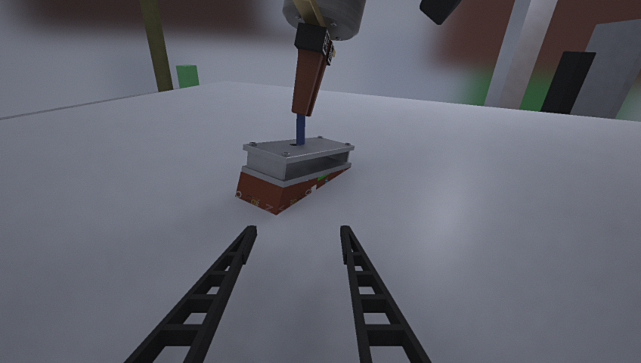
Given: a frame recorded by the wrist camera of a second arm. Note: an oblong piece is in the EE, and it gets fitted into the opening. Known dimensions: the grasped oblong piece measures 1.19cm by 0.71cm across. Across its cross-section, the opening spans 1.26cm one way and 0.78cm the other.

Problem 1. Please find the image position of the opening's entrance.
(295, 144)

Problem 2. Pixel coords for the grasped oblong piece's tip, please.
(300, 144)

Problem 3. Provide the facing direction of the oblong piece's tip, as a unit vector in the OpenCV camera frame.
[-0.03, 0.97, 0.25]

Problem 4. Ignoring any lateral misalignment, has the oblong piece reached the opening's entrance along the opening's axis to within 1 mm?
Yes

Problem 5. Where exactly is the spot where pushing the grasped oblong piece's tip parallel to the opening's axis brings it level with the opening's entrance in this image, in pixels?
(300, 144)

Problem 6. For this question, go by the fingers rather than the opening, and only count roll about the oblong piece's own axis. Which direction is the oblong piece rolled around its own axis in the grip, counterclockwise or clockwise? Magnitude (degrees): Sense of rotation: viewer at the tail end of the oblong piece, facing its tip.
Can't tell exactly from this view: probably between 23° clockwise and 12° counterclockwise. I'd look again from closer, or from another side.

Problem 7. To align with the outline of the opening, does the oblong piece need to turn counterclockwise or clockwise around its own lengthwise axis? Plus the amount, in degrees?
Can't tell exactly from this view: probably between 33° clockwise and 3° counterclockwise. I'd look again from closer, or from another side.

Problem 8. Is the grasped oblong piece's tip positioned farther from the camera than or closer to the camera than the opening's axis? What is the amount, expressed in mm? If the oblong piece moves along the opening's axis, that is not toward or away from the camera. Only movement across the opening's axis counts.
Unclear from this view: somewhere between 5.0 mm closer and 14.0 mm farther. I'd look again from closer, or from another side.

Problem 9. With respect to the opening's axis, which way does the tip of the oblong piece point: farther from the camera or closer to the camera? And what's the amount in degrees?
4° closer

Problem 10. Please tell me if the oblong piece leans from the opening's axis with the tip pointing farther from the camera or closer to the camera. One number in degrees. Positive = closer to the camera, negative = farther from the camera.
4

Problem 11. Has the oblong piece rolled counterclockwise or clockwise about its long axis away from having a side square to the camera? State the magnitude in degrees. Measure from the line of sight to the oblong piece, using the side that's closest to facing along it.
Unclear from this view: probably between 22° clockwise and 14° counterclockwise. I'd look again from closer, or from another side.
